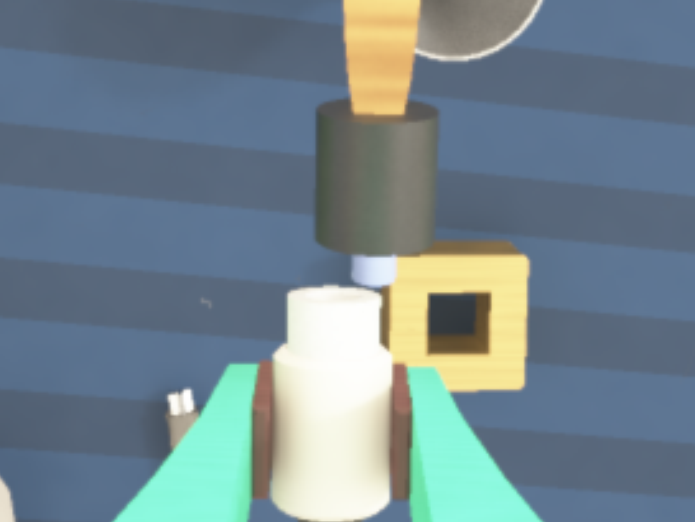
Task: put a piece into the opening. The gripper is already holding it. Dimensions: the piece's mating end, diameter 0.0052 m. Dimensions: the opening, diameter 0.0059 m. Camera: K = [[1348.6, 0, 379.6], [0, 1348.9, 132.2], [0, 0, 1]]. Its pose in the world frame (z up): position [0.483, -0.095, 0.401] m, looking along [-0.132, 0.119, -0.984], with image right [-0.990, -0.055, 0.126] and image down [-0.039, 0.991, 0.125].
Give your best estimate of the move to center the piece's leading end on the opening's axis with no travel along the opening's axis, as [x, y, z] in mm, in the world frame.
[5.4, -0.2, 7.1]
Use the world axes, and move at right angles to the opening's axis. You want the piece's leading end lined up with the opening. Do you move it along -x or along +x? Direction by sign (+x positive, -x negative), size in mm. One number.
5.4
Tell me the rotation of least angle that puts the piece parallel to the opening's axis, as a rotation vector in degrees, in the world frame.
[9, 0, -1]
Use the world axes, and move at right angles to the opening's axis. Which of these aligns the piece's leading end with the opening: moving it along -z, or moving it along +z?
+z
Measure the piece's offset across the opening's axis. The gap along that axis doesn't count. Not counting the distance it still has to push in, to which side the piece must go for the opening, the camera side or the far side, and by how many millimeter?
To the camera side, 7.7 mm.
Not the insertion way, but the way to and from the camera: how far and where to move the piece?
7.7 mm closer to the camera
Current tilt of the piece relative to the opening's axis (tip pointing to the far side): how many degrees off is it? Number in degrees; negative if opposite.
9.4
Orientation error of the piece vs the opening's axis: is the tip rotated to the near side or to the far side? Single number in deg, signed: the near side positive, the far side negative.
-9.4
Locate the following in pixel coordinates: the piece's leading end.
(373, 279)
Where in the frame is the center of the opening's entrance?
(334, 295)
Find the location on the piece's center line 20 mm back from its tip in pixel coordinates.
(377, 114)
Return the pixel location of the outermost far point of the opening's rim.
(334, 290)
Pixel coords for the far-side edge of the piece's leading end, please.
(373, 271)
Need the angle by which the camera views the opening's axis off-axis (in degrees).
79.2
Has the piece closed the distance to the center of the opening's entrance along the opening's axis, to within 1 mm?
Yes
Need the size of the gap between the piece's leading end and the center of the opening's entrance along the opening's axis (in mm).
0.6
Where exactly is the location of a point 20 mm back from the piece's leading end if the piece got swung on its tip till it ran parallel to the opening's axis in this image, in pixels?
(376, 110)
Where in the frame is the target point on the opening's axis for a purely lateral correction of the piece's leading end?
(334, 290)
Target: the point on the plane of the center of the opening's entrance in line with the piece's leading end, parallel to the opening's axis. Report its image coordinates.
(373, 283)
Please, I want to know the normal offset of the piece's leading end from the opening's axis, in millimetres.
8.9
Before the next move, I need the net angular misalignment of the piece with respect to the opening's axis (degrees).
9.4
